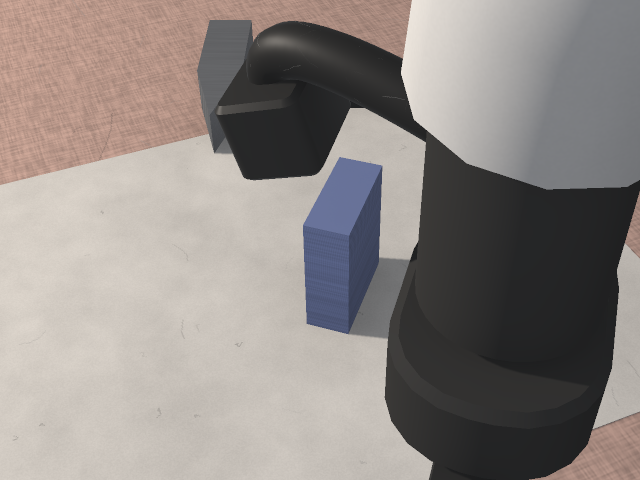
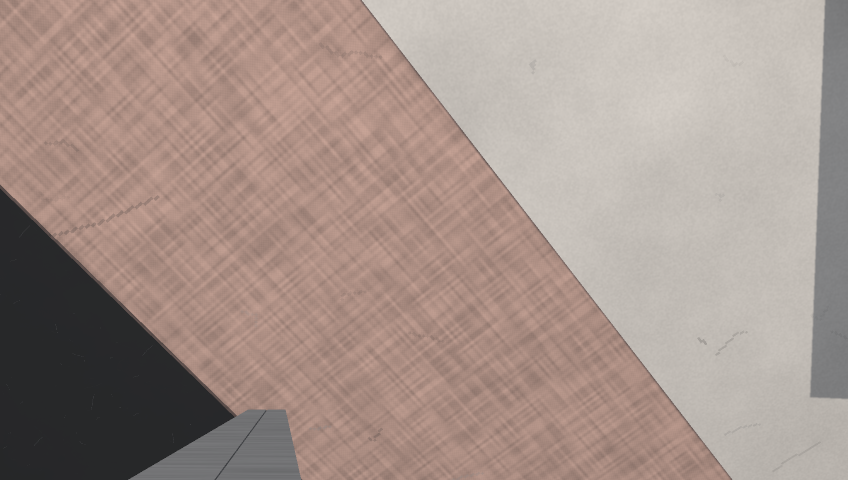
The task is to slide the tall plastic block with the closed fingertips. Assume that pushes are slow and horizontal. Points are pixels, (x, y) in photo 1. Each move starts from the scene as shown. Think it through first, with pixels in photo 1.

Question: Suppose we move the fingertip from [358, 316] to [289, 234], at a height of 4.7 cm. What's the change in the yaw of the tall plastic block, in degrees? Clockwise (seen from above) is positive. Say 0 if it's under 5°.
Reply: Center of mass: [343, 245]
Looking along the push, its line passes 2.6 cm left of the center of mass.
Pushing on the left turns it clockwise.
Answer: 32

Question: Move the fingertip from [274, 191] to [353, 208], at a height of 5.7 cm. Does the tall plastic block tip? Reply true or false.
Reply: Center of mass: [343, 245]
The push is 5.7 cm up, and the edge of the base is 1.1 cm past the center of mass.
Tipping takes table friction over about 0.2, and most tables have more.
Answer: true

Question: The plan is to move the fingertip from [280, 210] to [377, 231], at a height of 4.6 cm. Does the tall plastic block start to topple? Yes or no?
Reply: Center of mass: [343, 245]
The push is 4.6 cm up, and the edge of the base is 1.1 cm past the center of mass.
Tipping takes table friction over about 0.2, and most tables have more.
Answer: Yes
